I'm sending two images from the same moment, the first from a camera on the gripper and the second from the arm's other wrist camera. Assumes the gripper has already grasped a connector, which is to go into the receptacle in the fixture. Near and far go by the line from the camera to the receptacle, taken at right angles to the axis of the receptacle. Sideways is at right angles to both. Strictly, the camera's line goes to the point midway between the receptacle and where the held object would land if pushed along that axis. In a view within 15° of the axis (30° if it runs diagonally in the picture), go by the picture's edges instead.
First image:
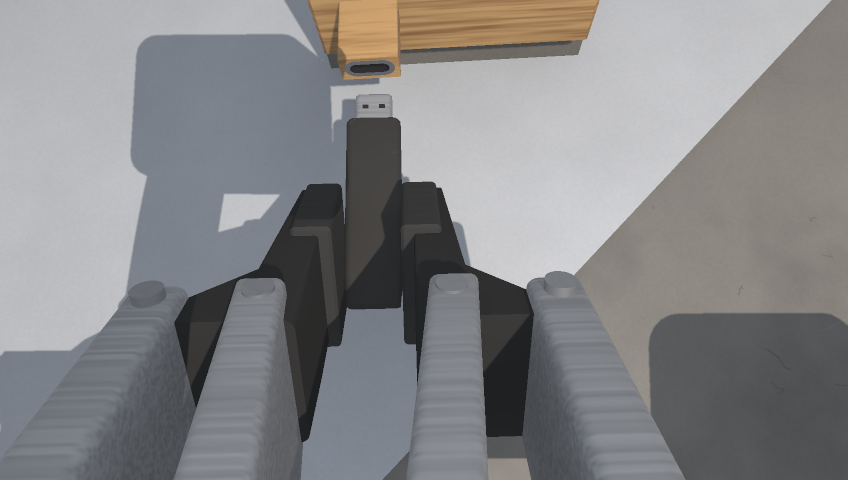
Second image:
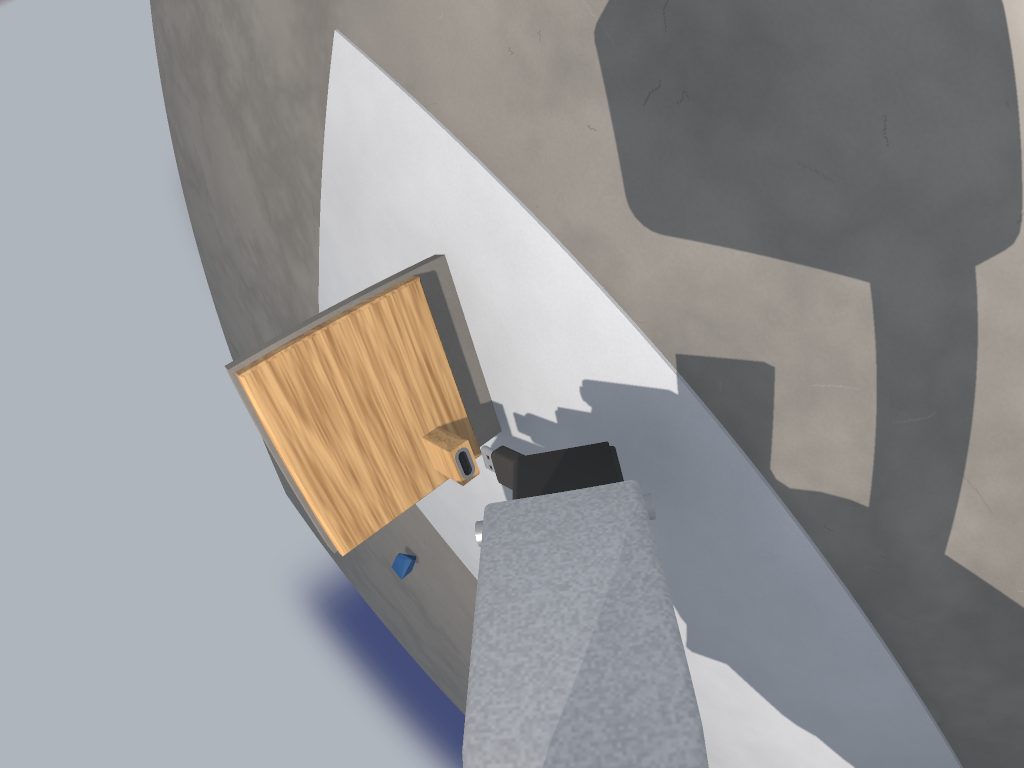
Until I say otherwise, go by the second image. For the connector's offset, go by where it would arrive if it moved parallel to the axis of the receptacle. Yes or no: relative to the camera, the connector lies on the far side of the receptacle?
Yes
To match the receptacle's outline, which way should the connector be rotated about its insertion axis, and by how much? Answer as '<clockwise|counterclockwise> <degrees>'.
counterclockwise 4
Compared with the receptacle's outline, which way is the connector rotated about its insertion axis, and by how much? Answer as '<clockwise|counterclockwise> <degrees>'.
clockwise 4
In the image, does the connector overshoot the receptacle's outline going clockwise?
Yes.
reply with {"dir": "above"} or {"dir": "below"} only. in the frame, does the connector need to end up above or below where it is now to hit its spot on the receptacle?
{"dir": "below"}
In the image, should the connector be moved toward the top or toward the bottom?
Bottom
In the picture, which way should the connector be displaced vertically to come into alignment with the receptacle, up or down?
Down
